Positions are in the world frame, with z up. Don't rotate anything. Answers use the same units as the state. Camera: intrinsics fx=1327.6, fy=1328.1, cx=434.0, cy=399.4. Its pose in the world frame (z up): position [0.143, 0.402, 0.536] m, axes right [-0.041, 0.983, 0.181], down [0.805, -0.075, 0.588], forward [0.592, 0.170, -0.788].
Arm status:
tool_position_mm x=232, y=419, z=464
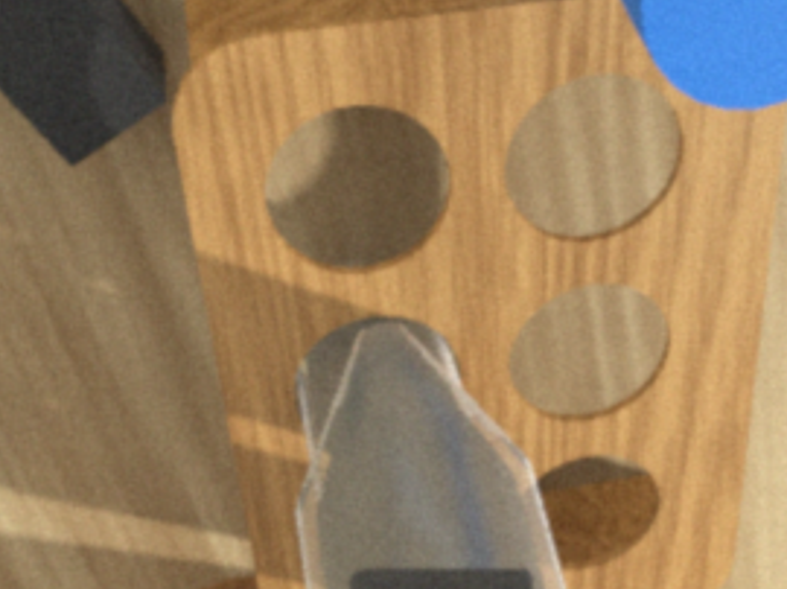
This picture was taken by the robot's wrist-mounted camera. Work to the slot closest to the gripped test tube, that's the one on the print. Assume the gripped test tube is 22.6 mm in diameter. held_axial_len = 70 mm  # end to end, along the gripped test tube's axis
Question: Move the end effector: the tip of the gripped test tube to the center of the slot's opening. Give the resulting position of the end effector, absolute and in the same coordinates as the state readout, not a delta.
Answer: x=235, y=422, z=425
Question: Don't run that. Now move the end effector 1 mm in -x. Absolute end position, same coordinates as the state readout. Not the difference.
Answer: x=231, y=419, z=464
